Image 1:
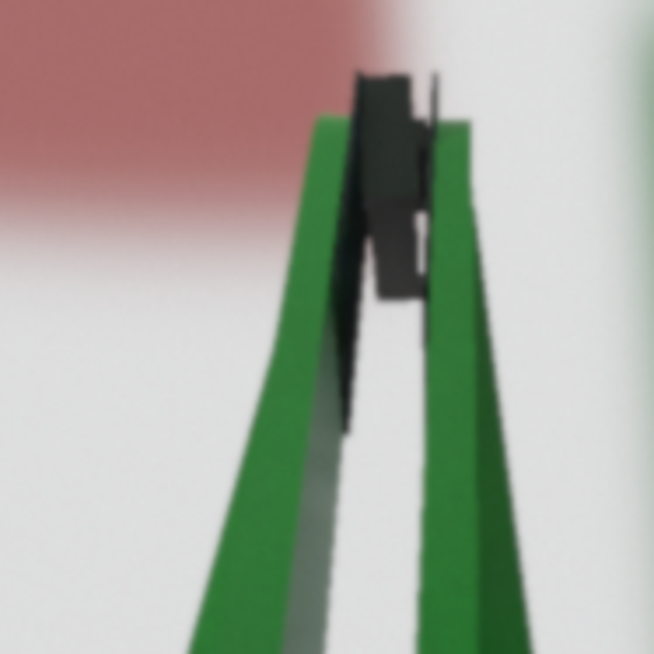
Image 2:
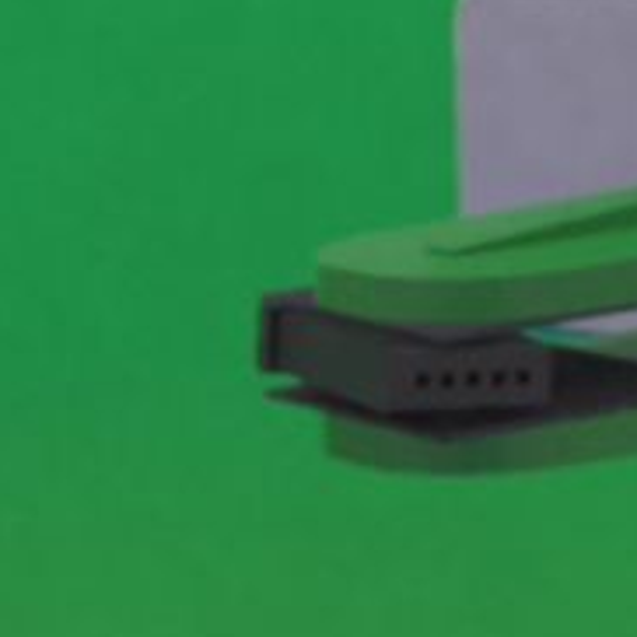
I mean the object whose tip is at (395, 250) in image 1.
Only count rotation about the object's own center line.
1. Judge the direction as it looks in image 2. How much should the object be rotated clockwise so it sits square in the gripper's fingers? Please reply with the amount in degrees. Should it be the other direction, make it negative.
-5
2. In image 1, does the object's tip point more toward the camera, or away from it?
Away
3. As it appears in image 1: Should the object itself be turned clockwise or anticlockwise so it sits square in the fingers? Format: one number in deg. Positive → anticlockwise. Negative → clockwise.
-5
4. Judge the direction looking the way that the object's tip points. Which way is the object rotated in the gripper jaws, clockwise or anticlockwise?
Anticlockwise
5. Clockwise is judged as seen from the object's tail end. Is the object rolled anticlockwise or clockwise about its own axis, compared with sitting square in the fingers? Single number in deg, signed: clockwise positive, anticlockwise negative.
-5
